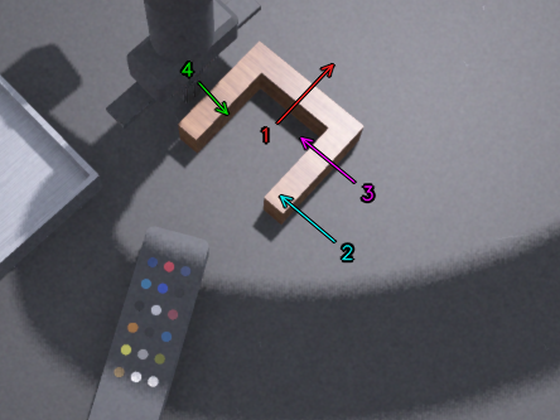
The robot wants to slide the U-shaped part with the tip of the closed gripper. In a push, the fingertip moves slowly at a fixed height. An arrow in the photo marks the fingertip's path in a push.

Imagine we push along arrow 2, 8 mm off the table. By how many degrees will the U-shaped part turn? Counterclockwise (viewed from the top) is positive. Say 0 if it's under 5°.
-10
